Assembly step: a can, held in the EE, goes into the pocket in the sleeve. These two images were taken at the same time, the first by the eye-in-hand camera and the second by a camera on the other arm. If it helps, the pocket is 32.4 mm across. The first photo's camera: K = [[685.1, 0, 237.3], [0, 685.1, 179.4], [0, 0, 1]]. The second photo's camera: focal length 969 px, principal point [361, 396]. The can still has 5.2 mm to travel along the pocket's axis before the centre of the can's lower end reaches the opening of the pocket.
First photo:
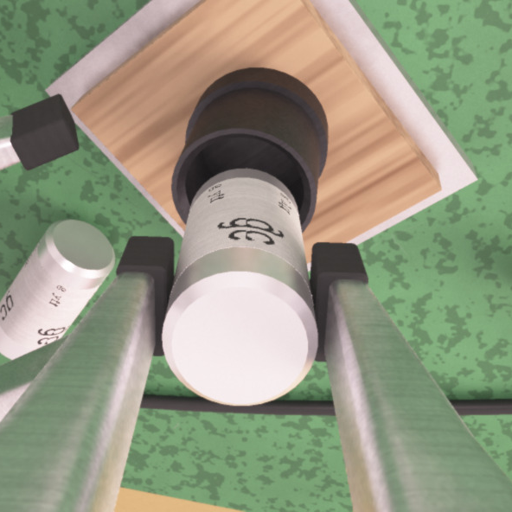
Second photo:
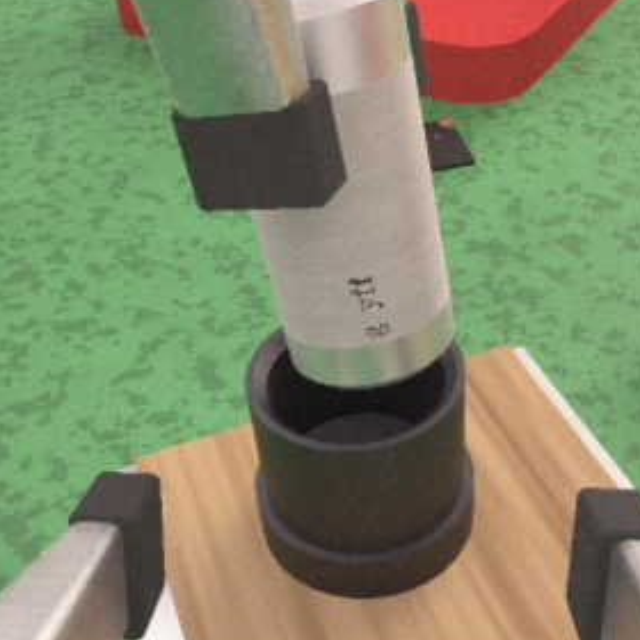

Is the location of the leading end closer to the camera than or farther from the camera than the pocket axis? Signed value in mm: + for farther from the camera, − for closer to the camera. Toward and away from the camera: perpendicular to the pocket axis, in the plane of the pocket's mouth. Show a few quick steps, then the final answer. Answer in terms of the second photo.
The second photo: leading end at [374, 348], pocket at [354, 370]
The first photo: leading end at [243, 217], pocket at [242, 194]
Let g be the gap along the axis, d the offset away from the second photo's camera, and s the offset to the right in the second photo
s ≈ 3.8 mm
In the second photo it looks 3.5 mm out along the axis: 0.75 g + 0.67 d - 0.01 s = 3.5
In the first photo it looks 5.6 mm out along the axis: 0.53 g - 0.47 d + 0.7 s = 5.6
Solving: g = 5.1 mm, d = -0.5 mm
Answer: -0.5
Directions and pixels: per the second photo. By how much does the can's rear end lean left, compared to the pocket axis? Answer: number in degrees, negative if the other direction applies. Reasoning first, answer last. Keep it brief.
Leading end at [374, 348]
50 mm back along its center line: [312, 59]
If it were straight, that would be at [354, 75]
The difference has a component of 41.7 px left
At about 7.04 px/mm, that's 41.7 / 7.04 = 5.9 mm
Its rear end leans asin(5.9 / 50) = 7° that way, so its leading end points right
Answer: 7
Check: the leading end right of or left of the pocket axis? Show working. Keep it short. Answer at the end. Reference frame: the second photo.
Leading end at [374, 348], pocket at [354, 370]
Gap along the axis ≈ 5.2 mm
Pushed straight in, it lands at [376, 370]
Its miss has a component of 21.5 px right
Scale that way ≈ 5.63 px/mm
Offset = 21.5 / 5.63 = 3.8 mm
Answer: Right
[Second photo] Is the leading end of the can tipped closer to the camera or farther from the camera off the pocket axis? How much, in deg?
10° closer
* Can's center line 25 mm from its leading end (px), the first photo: [242, 259]
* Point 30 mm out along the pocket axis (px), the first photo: [225, 261]
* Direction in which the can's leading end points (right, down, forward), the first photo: [0.02, -0.34, 0.94]
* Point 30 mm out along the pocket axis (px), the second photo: [341, 229]
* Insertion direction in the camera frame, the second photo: [0.06, 0.72, 0.69]
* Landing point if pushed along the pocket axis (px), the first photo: [246, 206]
